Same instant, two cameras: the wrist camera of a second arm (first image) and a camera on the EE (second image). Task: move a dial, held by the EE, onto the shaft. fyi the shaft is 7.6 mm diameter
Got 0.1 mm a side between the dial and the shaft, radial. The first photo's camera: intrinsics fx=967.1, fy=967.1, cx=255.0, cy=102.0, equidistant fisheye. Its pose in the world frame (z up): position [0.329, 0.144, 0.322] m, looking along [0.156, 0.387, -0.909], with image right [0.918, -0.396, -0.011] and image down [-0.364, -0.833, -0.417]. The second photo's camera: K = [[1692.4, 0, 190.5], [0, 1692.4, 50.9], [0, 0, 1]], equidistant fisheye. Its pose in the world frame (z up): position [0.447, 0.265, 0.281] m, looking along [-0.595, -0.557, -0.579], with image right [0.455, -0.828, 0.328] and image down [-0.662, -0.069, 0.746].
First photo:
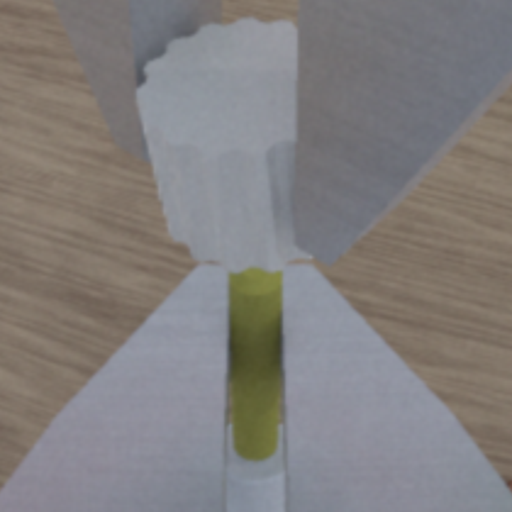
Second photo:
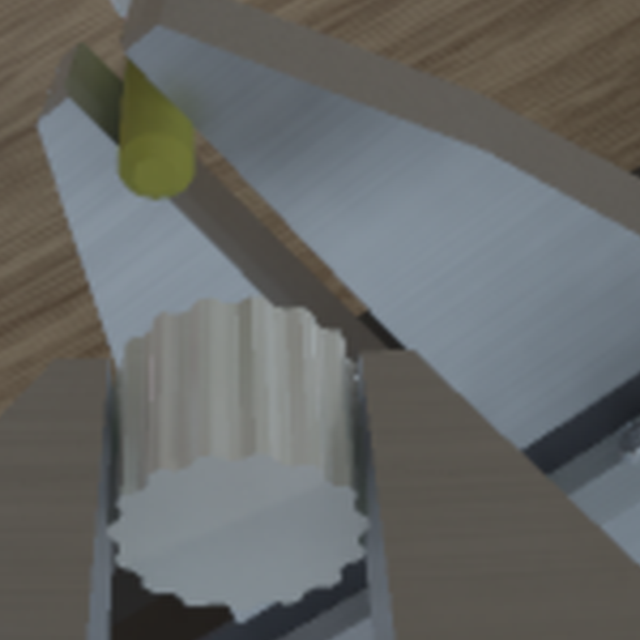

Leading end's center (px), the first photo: (257,198)
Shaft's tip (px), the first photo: (255,266)
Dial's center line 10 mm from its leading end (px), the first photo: (248,134)
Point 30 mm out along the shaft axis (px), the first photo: (255,80)
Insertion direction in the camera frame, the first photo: [0.00, 0.82, 0.57]
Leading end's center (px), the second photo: (235,380)
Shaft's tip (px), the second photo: (155,176)
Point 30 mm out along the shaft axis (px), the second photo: (146,372)
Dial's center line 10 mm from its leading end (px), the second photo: (237,468)
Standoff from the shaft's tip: 21.4 mm
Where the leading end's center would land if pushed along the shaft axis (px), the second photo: (232,244)
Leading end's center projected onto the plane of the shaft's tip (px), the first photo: (257,326)
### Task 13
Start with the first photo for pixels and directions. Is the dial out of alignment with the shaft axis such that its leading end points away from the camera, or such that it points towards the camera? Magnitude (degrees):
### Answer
6.5° away
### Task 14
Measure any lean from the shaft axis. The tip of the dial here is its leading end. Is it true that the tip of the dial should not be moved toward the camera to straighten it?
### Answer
No
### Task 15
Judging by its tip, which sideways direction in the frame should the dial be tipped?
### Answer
Left
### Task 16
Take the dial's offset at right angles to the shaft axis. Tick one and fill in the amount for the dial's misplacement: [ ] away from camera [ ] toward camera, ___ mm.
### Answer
Toward camera, 10.9 mm
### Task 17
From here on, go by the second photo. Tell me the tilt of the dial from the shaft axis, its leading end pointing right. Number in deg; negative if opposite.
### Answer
-0.3
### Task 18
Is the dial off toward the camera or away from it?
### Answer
away
